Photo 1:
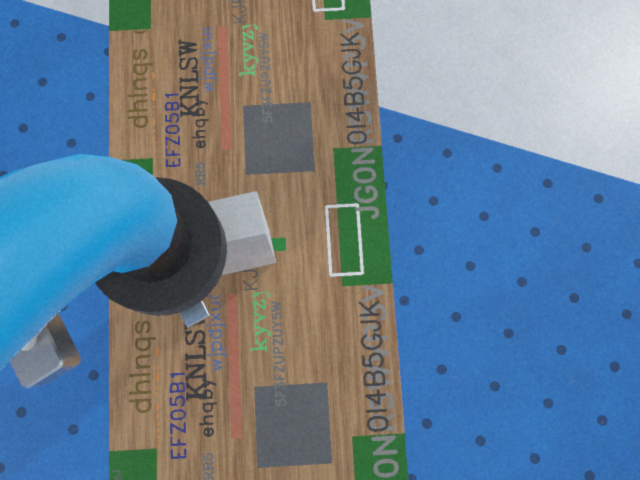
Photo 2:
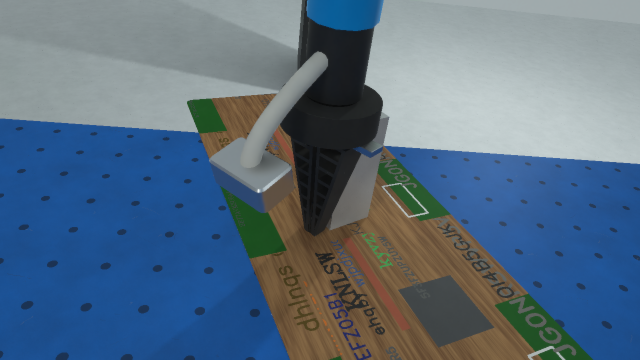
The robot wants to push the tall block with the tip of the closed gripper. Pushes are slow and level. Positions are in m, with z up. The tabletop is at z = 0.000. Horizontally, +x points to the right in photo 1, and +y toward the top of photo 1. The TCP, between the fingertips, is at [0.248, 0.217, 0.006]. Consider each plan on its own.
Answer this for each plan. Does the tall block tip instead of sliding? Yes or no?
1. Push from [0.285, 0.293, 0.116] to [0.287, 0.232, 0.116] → Yes
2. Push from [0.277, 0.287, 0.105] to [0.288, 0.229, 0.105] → Yes
